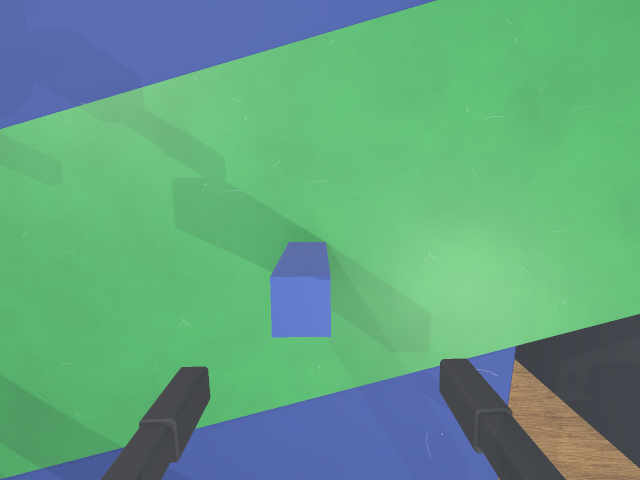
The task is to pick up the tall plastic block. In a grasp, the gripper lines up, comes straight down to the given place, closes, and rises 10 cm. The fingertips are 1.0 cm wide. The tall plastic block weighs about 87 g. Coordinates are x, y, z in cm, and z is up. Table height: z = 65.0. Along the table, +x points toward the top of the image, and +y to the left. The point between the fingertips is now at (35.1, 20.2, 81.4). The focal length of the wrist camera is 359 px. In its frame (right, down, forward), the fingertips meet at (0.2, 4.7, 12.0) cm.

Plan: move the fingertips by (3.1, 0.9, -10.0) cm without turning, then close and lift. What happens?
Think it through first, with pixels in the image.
Open fingertips: (243, 245) and (371, 241)
Their height above the table: 6.5 cm
Way in: clear.
Between the pads: nothing. They close 0.4 cm to the side of it.
Answer: The fingers miss it, and close on air.
